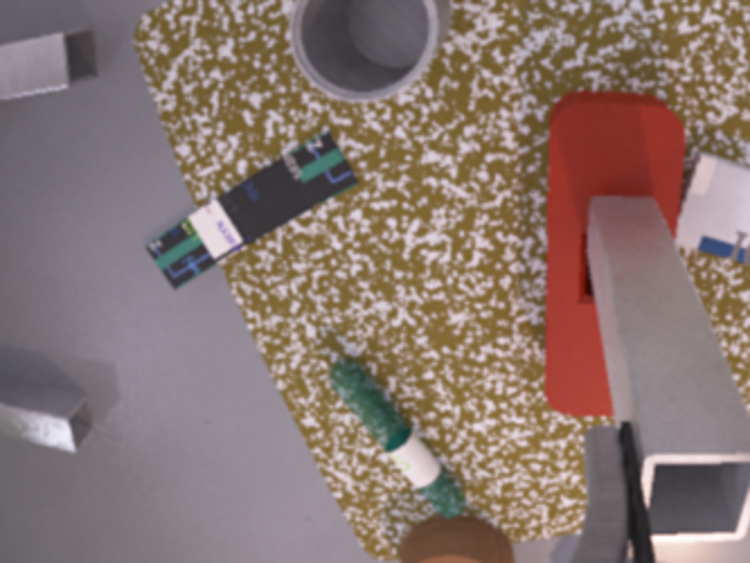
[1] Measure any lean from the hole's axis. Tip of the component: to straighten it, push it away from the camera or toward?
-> Away
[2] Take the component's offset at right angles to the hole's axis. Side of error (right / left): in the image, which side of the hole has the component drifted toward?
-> Right
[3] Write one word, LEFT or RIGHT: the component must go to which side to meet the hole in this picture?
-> LEFT
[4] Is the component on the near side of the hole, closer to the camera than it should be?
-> Yes
